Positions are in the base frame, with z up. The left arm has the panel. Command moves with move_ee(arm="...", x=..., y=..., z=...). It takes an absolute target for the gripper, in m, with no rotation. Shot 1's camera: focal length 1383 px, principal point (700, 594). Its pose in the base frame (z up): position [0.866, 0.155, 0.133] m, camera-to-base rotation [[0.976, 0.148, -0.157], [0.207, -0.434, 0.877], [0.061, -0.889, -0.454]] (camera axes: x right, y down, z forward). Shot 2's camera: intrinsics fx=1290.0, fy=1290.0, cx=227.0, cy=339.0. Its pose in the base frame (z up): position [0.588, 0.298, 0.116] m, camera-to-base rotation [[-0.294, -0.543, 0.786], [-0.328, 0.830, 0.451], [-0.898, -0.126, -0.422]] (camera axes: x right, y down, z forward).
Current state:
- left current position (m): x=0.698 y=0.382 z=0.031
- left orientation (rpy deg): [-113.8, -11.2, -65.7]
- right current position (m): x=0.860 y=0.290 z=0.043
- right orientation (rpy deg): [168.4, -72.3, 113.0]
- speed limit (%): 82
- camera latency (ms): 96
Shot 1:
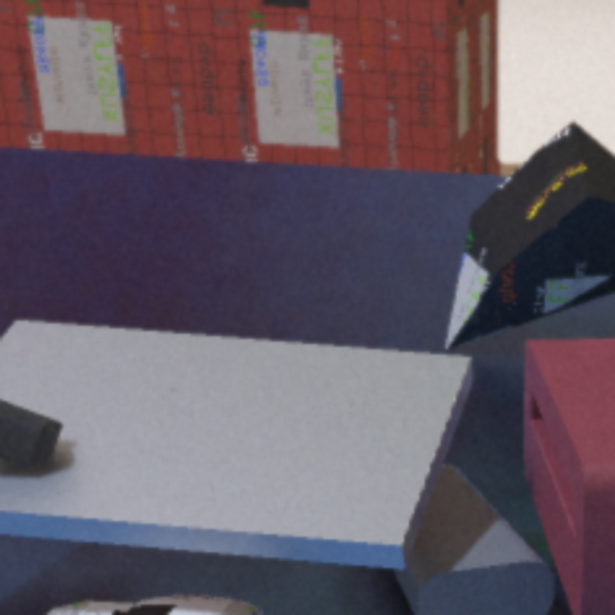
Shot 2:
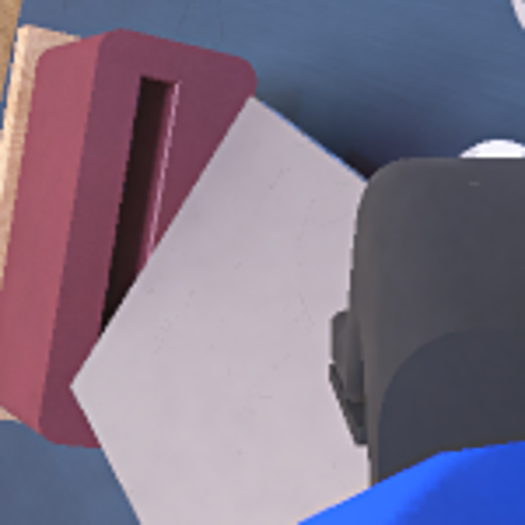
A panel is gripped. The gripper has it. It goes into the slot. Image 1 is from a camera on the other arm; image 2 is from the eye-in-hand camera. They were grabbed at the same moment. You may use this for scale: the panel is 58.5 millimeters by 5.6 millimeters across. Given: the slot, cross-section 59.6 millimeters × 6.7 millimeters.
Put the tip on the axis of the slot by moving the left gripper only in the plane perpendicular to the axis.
move_ee(arm="left", x=0.698, y=0.381, z=0.030)
